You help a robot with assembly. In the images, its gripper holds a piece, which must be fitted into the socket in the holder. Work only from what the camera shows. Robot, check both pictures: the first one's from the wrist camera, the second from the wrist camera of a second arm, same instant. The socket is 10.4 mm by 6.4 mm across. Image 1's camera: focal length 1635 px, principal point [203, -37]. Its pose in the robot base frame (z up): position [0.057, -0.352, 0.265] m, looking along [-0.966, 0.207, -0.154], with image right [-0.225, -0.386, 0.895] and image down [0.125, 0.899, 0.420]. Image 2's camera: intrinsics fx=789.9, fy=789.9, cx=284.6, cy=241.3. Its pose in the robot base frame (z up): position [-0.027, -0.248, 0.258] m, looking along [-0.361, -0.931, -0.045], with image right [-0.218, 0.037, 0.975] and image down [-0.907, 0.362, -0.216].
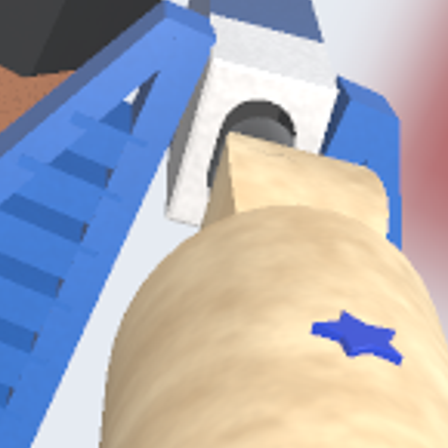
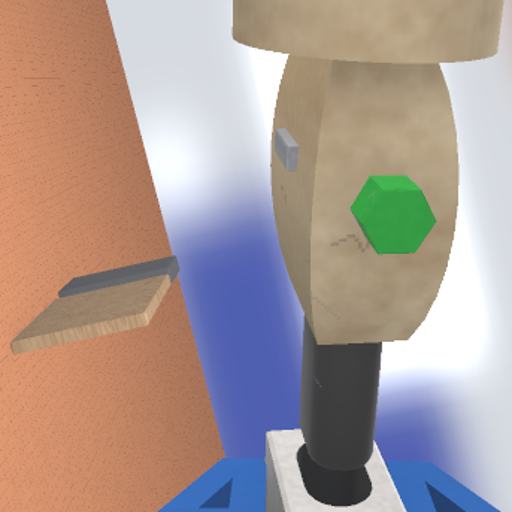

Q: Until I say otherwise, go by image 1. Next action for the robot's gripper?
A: It's lined up and straight, so slide it straight in.
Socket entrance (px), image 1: [251, 157]
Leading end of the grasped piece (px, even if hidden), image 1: [251, 172]
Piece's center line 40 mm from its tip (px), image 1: [277, 410]
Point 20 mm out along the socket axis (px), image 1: [261, 251]
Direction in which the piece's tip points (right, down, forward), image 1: [-0.01, -0.22, 0.97]
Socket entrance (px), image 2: [333, 470]
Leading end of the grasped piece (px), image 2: [334, 439]
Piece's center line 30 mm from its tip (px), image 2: [355, 126]
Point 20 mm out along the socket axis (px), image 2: [346, 280]
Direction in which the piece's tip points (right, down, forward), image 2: [-0.03, 0.93, 0.36]
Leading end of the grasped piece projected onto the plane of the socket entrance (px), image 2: [332, 470]
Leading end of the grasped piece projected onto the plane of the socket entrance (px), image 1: [249, 157]
